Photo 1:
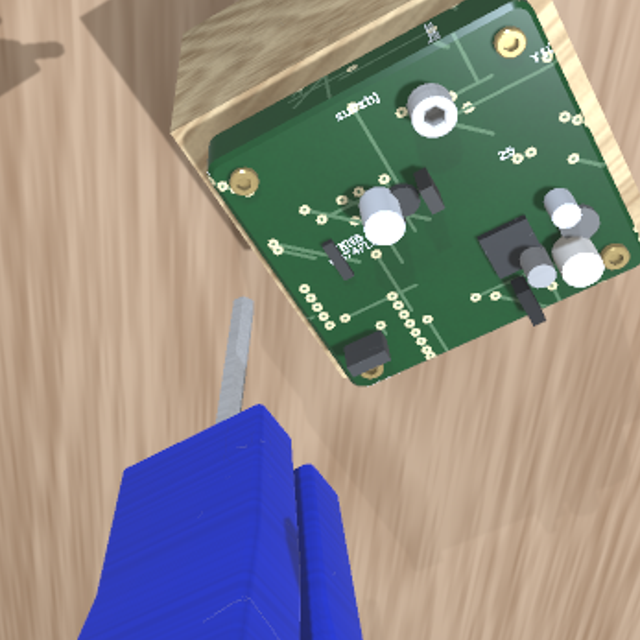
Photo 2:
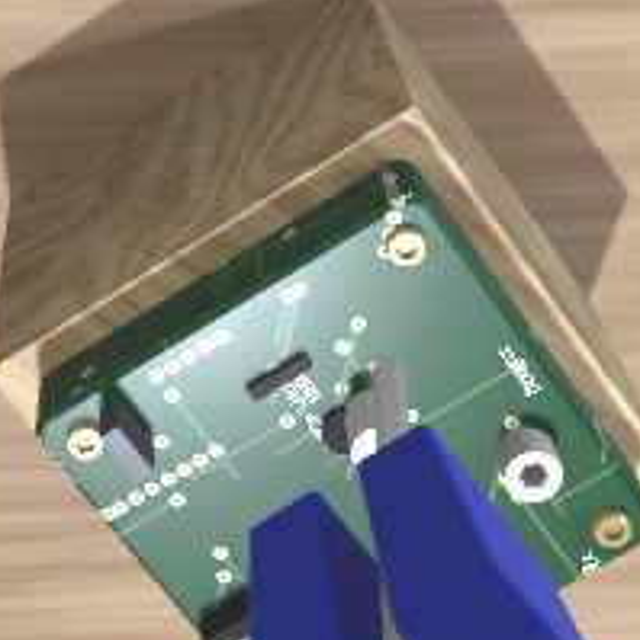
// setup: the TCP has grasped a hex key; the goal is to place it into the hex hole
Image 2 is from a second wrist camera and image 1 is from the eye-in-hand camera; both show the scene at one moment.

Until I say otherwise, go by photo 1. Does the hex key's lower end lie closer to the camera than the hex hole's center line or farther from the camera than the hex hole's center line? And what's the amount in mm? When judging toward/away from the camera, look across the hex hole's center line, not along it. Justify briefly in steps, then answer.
Photo 1: leading end at (244, 303), hex hole at (434, 117)
Photo 2: leading end at (388, 368), hex hole at (533, 477)
Let g be the gap along the axis, d the offset away from photo 1's camera, and s the offset to the right in photo 1
s ≈ -34.3 mm
In photo 1 it looks 15.2 mm out along the axis: 0.47 g + 0.86 d + 0.2 s = 15.2
In photo 2 it looks -14.8 mm out along the axis: 0.6 g - 0.07 d + 0.79 s = -14.8
Solving: g = 22.1 mm, d = 13.6 mm
=> 13.6 mm farther
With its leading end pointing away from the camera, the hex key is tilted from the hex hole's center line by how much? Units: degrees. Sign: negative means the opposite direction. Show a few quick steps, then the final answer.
Leading end at (244, 303)
20 mm back along its center line: (230, 404)
If it were straight, that would be at (245, 392)
The difference has a component of 10.7 px farther from the camera
At about 5.77 px/mm, that's 10.7 / 5.77 = 1.9 mm
Its rear end leans asin(1.9 / 20) = 5° that way, so its leading end points closer to the camera
=> -5
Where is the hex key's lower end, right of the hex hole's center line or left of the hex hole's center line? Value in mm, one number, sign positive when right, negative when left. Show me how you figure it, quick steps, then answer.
Leading end at (244, 303), hex hole at (434, 117)
Gap along the axis ≈ 22.3 mm
Pushed straight in, it lands at (242, 225)
Its miss has a component of 208.2 px left
Scale that way ≈ 6.06 px/mm
Offset = 208.2 / 6.06 = 34.4 mm
=> -34.4
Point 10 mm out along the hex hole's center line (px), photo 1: (446, 145)
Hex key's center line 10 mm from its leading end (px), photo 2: (390, 413)
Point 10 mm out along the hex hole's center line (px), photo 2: (553, 528)
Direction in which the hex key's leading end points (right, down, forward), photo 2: [0.13, -0.20, 0.97]
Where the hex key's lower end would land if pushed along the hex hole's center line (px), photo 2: (360, 266)
